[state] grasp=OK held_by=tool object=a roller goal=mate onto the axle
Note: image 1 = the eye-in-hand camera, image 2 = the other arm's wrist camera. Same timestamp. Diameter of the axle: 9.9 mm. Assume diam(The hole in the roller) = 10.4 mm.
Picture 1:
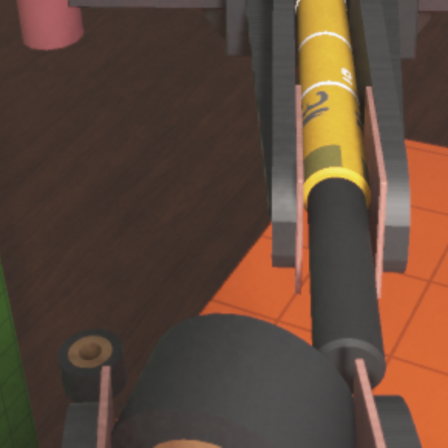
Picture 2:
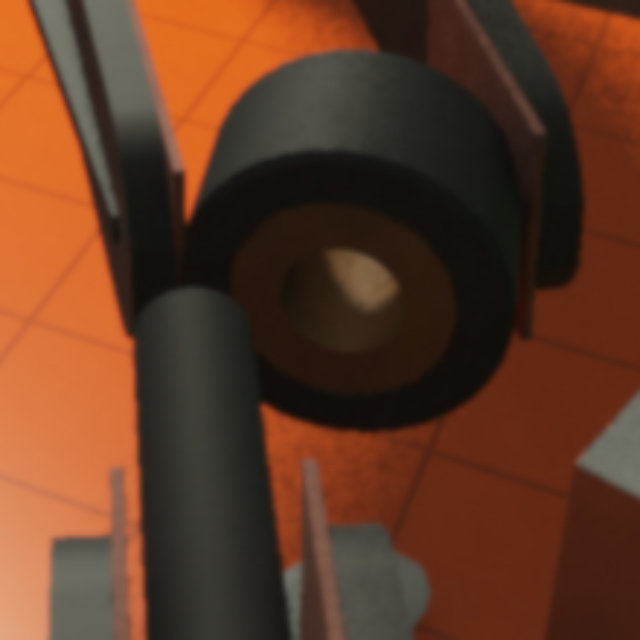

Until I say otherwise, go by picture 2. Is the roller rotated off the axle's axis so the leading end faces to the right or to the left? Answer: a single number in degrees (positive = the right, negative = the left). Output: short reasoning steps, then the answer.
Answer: Leading end at (341, 301)
10 mm back along its center line: (355, 231)
If it were straight, that would be at (327, 229)
The difference has a component of 27.3 px to the right
At about 11.25 px/mm, that's 27.3 / 11.25 = 2.4 mm
Its back end leans asin(2.4 / 10) = 14° that way, so its leading end points to the left
Final answer: -14

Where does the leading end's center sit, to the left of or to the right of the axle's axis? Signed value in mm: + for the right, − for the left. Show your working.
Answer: Leading end at (341, 301), axle at (191, 331)
Gap along the axis ≈ 4.5 mm
Pushed straight on, it lands at (348, 336)
Its miss has a component of 154.8 px to the right
Scale that way ≈ 12.2 px/mm
Offset = 154.8 / 12.2 = 12.7 mm
Final answer: 12.7

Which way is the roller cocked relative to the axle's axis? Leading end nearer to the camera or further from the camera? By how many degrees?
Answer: 3 degrees nearer

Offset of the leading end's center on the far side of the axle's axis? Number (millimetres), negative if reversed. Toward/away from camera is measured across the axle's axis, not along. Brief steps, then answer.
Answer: Picture 2: leading end at (341, 301), axle at (191, 331)
Picture 1: leading end at (252, 397), axle at (349, 370)
Let g be the gap along the axis, d the offset away from picture 2's camera, and s the offset to the right in picture 2
s ≈ 12.7 mm
In picture 2 it looks 1.4 mm out along the axis: 0.63 g - 0.77 d + 0.05 s = 1.4
In picture 1 it looks 3.1 mm out along the axis: 0.69 g + 0.71 d - 0.15 s = 3.1
Solving: g = 4.5 mm, d = 2.7 mm
Final answer: 2.7
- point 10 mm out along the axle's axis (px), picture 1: (354, 429)
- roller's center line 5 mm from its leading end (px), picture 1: (241, 425)
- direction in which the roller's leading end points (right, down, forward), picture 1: [0.36, -0.39, 0.85]
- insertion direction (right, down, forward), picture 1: [0.12, -0.39, 0.91]
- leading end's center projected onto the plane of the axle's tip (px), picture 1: (253, 371)
